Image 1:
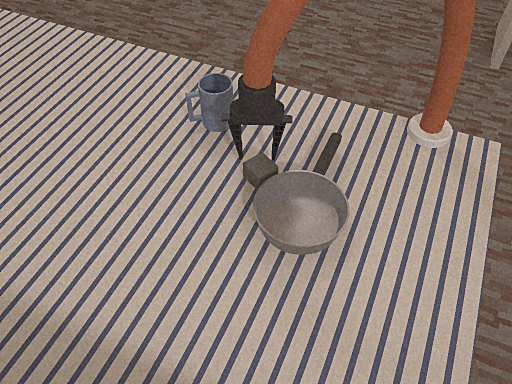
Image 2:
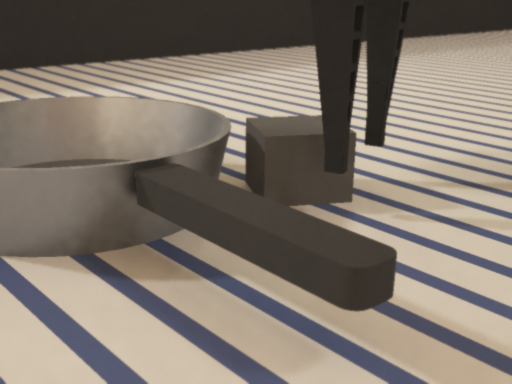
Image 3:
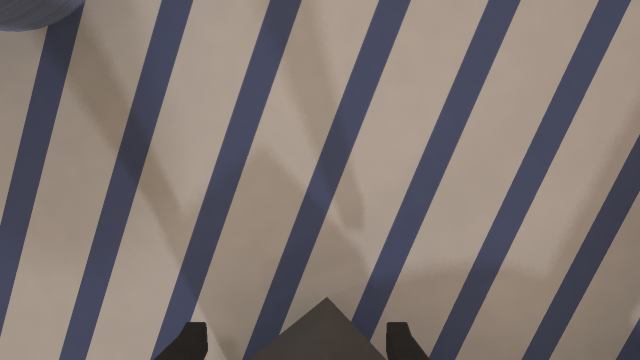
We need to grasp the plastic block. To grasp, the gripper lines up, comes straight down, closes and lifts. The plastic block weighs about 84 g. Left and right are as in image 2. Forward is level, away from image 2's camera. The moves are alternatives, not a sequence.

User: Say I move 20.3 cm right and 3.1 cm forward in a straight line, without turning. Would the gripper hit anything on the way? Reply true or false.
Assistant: true

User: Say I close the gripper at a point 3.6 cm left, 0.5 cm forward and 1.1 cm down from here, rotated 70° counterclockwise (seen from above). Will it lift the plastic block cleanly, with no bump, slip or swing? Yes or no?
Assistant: No

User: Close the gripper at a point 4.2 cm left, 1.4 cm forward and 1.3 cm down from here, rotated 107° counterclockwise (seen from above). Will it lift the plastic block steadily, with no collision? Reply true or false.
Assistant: false

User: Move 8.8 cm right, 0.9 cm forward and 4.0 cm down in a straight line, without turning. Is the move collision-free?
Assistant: No

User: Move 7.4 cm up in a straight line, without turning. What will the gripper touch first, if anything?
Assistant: Nothing

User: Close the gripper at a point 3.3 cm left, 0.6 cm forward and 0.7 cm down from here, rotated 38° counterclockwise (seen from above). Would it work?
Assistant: Yes

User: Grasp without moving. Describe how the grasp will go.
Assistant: A finger catches its edge, and pushes it aside.

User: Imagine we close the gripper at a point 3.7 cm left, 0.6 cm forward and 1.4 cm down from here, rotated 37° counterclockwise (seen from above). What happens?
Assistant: It's held firmly, and lifts cleanly.

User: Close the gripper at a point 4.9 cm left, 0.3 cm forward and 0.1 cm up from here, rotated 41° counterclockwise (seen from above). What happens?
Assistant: It's held firmly, and lifts cleanly.

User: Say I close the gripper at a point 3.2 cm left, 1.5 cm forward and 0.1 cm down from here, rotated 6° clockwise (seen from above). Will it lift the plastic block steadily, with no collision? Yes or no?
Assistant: No

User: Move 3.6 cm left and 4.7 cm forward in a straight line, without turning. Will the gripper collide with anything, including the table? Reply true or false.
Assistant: true

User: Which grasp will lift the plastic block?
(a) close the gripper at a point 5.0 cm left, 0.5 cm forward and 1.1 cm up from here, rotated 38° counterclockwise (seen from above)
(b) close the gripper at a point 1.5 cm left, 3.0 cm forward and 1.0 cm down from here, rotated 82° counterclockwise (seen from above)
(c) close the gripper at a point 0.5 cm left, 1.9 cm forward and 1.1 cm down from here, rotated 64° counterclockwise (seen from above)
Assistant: (a)

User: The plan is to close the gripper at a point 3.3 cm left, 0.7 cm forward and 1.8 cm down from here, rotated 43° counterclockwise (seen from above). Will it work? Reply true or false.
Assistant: true

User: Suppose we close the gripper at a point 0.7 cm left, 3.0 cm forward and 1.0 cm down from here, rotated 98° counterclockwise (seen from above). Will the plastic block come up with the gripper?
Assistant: No
